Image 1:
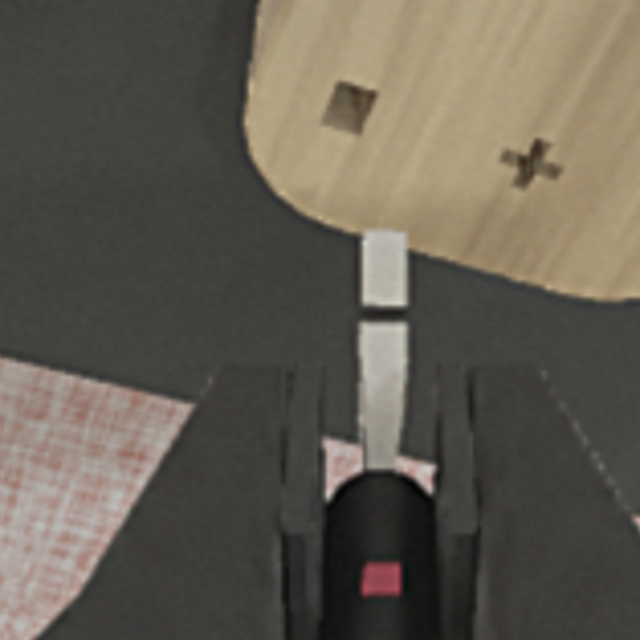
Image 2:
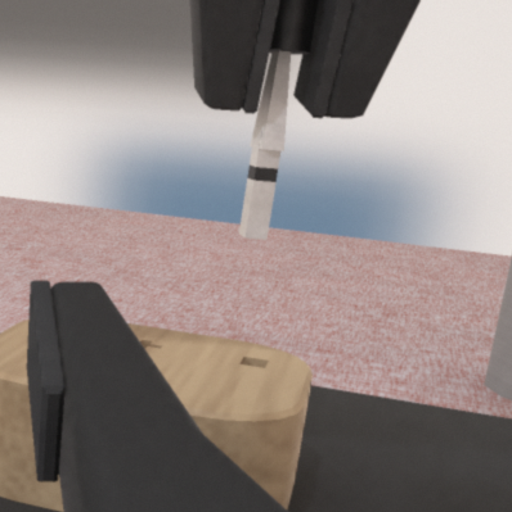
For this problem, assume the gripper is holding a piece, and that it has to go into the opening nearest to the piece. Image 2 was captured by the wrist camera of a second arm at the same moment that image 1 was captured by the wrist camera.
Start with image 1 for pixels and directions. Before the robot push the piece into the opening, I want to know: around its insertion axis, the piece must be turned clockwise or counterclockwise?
Clockwise
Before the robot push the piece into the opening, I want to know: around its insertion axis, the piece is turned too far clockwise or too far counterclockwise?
Too far counterclockwise
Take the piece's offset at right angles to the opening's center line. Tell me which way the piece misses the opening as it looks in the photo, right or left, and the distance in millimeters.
Right, 3 millimeters
